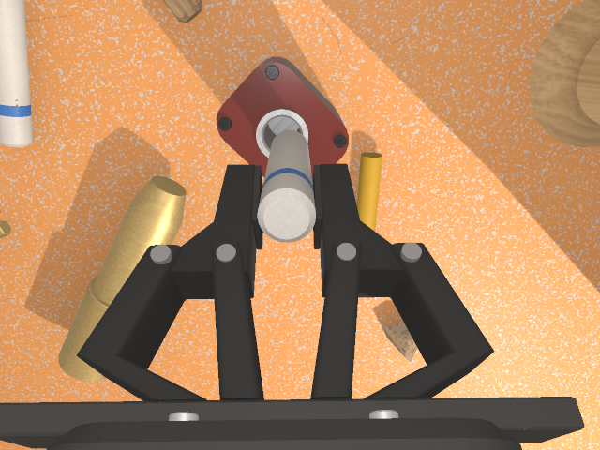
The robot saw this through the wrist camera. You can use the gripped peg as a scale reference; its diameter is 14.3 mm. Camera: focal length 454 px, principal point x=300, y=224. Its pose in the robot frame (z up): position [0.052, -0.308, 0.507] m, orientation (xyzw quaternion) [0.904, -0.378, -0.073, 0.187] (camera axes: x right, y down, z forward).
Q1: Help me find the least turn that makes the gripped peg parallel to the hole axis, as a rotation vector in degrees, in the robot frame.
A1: [0, 0, 0]
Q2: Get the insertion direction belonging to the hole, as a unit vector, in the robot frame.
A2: [0.00, 0.00, -1.00]
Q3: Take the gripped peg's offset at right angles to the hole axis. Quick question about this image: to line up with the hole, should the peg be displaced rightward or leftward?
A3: It should be displaced leftward.
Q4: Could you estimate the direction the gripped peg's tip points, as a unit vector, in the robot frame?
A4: [0.00, 0.00, -1.00]
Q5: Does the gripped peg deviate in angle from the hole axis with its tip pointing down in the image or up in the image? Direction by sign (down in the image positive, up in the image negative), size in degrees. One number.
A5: 0
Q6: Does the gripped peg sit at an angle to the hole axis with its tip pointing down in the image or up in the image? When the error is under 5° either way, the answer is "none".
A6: none
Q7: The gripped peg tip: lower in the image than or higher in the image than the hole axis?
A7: lower
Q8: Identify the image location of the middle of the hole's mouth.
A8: x=282, y=136
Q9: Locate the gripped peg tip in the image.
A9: x=289, y=147
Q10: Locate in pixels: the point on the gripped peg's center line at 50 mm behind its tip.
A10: x=287, y=189
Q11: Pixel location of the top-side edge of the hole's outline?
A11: x=282, y=117
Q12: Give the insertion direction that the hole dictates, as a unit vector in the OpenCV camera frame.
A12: [-0.01, -0.39, 0.92]
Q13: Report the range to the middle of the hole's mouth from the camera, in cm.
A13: 18.1 cm
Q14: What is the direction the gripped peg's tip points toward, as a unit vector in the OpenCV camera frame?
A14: [-0.01, -0.39, 0.92]
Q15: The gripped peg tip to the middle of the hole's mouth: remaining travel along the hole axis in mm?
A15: Unclear from nearly end-on: roughly 0 to 13 mm. A side view would settle it.
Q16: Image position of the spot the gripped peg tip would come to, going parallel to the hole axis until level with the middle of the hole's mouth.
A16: x=289, y=145
